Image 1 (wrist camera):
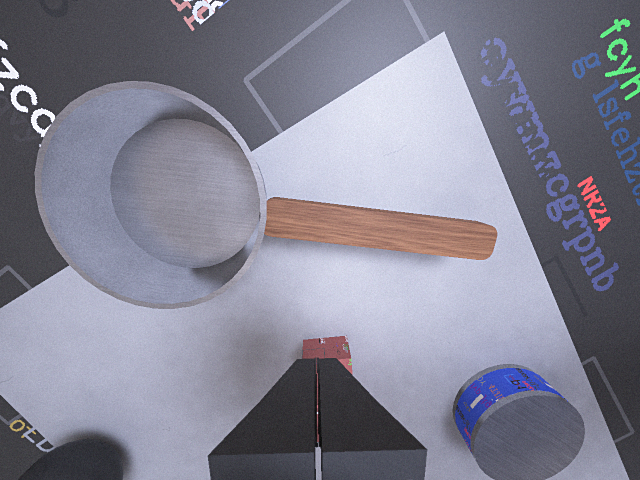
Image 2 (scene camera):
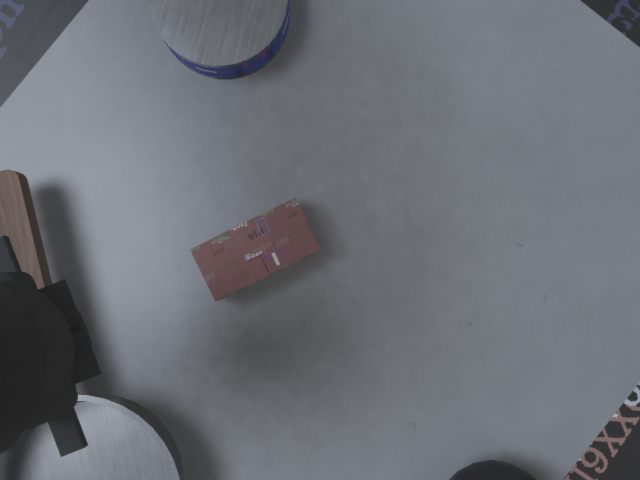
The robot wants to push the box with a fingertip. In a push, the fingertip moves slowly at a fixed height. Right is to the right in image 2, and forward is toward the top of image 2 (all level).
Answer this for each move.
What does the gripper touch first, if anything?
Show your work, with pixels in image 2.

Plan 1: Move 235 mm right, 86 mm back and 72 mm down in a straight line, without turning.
Path of the gripper's tip: (74, 333) to (511, 468)
Height above the table: 114 mm to 42 mm
After 241 mm, a finger hits the ball at (481, 474).
Answer: The ball
